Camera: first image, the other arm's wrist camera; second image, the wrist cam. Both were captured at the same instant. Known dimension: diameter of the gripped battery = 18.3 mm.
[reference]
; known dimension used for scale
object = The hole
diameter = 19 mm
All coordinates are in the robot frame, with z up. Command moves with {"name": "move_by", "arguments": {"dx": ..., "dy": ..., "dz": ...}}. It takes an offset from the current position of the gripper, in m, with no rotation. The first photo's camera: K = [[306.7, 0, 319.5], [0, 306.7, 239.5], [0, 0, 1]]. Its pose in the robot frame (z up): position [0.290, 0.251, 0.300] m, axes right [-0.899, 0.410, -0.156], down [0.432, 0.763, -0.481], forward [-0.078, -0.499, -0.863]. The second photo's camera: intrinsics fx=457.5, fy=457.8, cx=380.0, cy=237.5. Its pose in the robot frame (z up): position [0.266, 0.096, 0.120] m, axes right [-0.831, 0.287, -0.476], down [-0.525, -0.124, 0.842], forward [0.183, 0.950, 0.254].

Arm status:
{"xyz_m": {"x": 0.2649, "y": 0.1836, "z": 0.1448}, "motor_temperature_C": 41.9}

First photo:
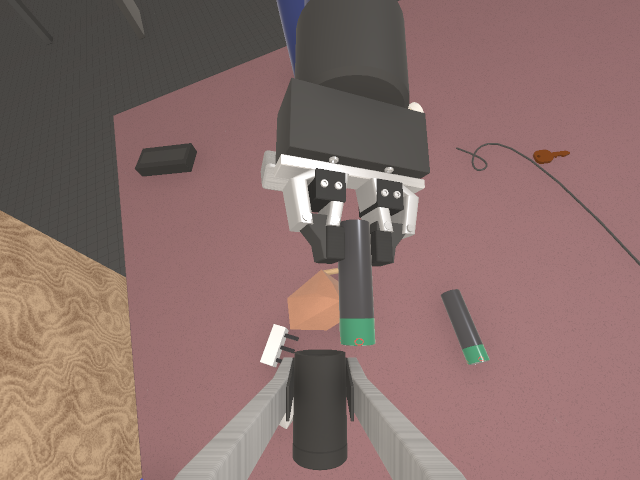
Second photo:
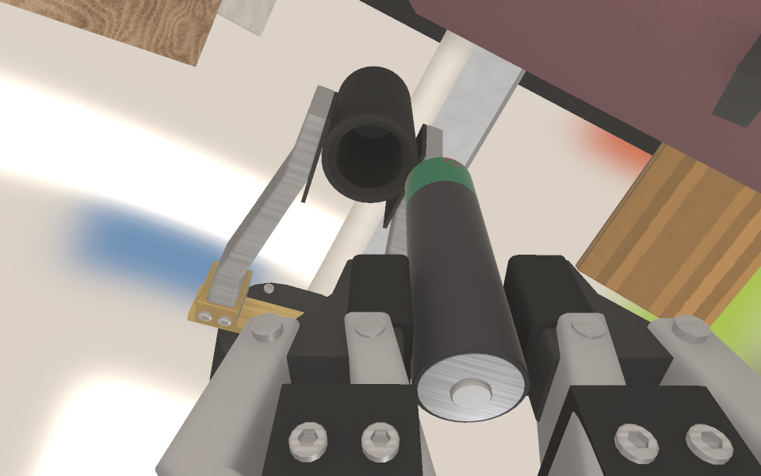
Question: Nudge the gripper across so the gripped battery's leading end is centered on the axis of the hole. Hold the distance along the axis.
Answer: {"name": "move_by", "arguments": {"dx": 0.0176, "dy": -0.0077, "dz": 0.0040}}
